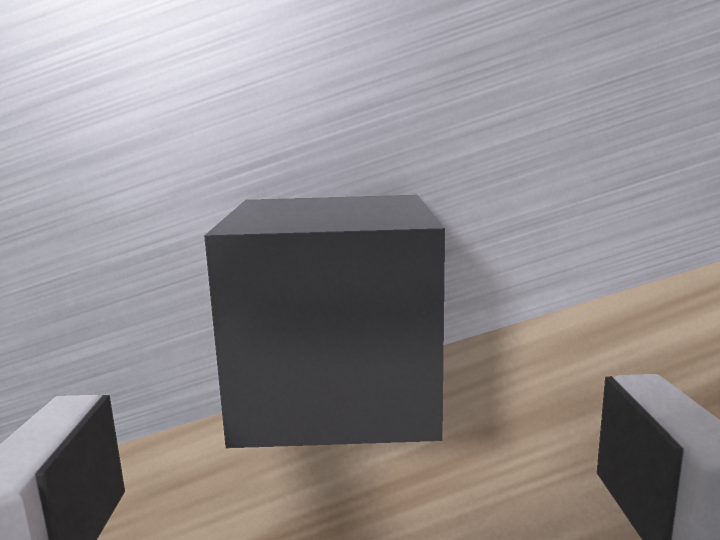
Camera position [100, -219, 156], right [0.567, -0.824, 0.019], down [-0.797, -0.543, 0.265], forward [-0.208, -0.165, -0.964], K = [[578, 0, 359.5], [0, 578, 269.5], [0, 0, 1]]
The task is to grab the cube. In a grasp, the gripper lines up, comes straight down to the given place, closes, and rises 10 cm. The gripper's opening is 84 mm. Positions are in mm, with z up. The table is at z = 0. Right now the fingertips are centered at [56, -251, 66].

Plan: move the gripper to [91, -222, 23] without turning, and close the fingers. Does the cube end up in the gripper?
No

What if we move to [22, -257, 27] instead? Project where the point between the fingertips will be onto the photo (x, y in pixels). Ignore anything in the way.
[301, 462]

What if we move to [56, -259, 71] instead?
[401, 476]

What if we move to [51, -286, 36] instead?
[467, 454]

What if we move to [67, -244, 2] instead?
[356, 268]
